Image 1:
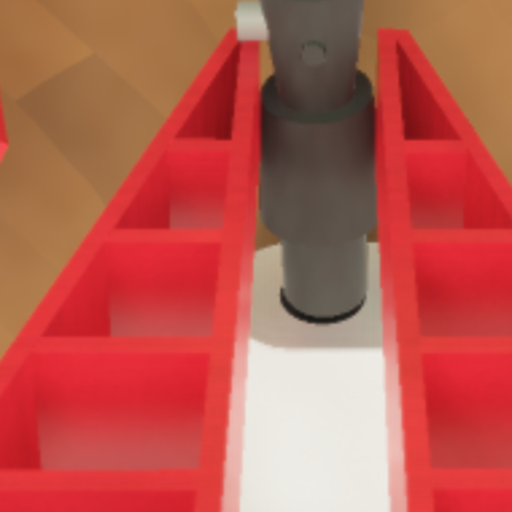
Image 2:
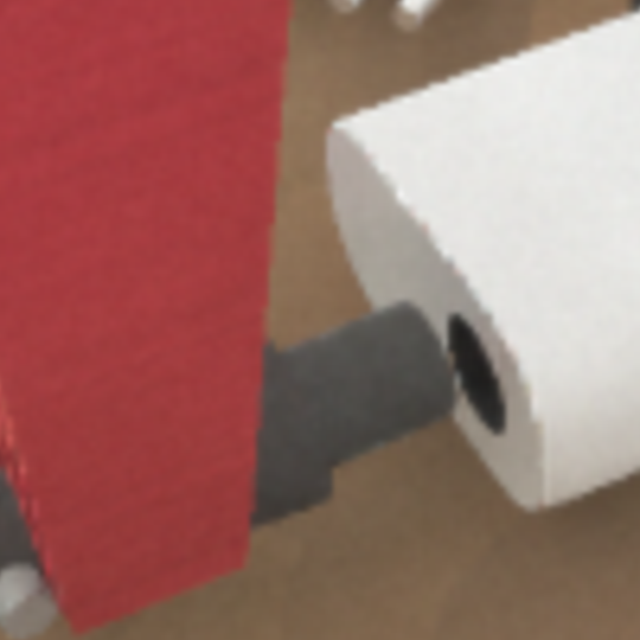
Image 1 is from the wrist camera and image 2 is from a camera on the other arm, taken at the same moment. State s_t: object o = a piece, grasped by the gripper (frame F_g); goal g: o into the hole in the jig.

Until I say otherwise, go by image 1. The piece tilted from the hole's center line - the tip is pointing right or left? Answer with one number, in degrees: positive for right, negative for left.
3

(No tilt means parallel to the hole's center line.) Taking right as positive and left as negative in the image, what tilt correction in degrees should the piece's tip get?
-3°

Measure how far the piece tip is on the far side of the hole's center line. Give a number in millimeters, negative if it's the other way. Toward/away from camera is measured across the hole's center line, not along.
-4

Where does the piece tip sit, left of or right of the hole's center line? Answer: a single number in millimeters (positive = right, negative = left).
0

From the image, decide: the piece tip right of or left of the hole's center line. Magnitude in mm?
0 mm

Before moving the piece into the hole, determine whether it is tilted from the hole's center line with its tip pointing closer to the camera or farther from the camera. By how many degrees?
0°
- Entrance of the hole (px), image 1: (322, 294)
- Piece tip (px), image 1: (326, 289)
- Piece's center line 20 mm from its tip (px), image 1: (320, 166)
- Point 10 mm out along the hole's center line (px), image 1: (323, 235)
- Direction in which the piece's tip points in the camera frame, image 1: [0.02, 0.89, 0.46]
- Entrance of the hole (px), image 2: (476, 375)
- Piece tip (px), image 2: (427, 357)
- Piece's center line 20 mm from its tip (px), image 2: (224, 445)
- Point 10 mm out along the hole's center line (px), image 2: (375, 415)
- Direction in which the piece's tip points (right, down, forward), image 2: [0.87, -0.39, 0.31]
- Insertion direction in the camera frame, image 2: [0.89, -0.37, 0.28]
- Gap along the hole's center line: 4 mm
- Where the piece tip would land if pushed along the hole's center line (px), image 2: (471, 340)
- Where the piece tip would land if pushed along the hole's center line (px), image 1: (325, 314)
